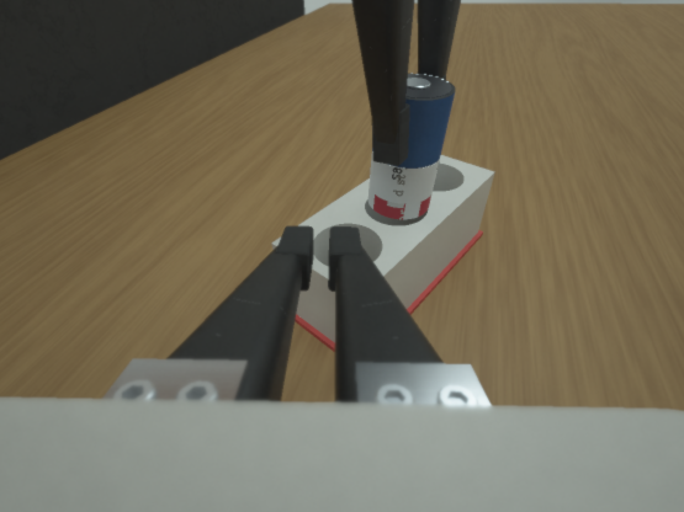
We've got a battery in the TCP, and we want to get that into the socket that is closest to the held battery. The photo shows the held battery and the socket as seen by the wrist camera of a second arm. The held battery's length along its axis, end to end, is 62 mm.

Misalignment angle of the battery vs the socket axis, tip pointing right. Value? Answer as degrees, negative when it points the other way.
-3
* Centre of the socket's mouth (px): (396, 206)
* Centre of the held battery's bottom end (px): (398, 201)
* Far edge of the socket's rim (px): (397, 189)
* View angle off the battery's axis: 55 degrees
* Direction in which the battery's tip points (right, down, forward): [-0.01, 0.74, 0.67]
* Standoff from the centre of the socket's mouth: 0.2 cm
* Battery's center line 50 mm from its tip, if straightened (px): (406, 109)
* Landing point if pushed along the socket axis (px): (397, 204)
